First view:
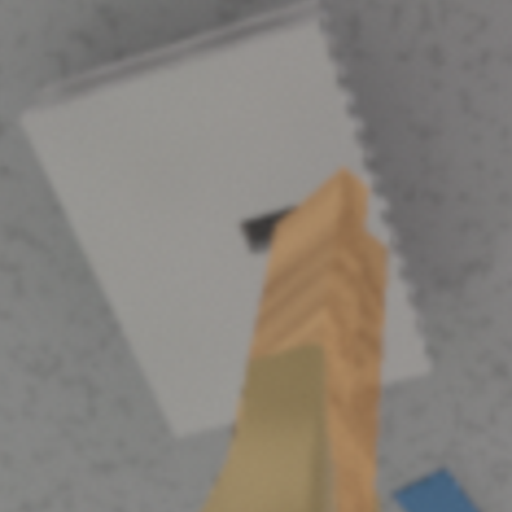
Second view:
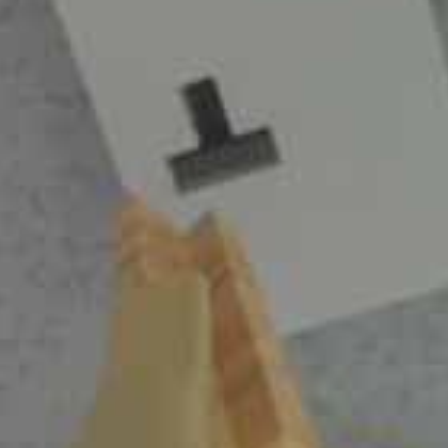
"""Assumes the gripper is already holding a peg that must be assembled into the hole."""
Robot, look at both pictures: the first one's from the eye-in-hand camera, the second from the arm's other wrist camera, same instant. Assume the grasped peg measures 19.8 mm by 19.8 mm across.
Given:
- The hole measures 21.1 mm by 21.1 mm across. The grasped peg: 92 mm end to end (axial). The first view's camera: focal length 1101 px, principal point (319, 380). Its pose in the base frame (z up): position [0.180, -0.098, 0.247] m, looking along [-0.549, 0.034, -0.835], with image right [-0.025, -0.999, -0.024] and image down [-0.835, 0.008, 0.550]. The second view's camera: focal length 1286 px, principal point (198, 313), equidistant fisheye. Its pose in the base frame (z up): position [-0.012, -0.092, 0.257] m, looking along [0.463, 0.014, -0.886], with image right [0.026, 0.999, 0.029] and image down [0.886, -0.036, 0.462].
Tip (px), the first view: (344, 224)
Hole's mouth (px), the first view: (299, 250)
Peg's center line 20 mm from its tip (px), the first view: (338, 279)
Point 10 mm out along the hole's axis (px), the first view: (297, 271)
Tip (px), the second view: (161, 234)
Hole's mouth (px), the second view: (213, 131)
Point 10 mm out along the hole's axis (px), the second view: (215, 149)
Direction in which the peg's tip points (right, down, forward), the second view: [-0.08, -0.36, 0.93]
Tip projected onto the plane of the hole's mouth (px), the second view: (161, 200)
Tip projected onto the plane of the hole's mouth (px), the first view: (345, 192)
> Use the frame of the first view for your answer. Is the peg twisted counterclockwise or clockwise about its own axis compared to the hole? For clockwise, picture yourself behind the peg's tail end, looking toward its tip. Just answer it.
Counterclockwise
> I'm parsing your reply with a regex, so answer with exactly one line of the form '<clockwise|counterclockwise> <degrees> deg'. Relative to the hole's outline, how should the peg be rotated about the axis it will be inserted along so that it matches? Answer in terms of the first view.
clockwise 28 deg
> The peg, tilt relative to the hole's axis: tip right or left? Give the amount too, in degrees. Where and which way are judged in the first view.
3 degrees right
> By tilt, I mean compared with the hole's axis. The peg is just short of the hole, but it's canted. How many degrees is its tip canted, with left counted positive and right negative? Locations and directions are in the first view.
-3°
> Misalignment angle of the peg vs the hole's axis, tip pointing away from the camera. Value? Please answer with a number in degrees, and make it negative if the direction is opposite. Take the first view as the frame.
-6
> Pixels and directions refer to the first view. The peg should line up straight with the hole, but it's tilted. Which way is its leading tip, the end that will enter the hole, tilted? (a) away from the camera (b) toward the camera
b
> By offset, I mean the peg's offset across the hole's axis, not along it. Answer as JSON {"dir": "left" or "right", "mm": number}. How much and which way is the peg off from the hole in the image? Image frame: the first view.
{"dir": "right", "mm": 9.3}
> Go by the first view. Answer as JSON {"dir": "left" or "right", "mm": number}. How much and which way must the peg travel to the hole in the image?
{"dir": "left", "mm": 9.3}
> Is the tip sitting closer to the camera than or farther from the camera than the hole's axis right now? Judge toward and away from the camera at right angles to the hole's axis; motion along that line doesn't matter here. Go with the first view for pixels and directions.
Closer
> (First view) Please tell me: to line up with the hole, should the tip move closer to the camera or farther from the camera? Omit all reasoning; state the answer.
Farther
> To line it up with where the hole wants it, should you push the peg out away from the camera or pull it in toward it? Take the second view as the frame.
Pull in
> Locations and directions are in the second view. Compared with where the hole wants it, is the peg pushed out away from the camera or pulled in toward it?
Pushed out
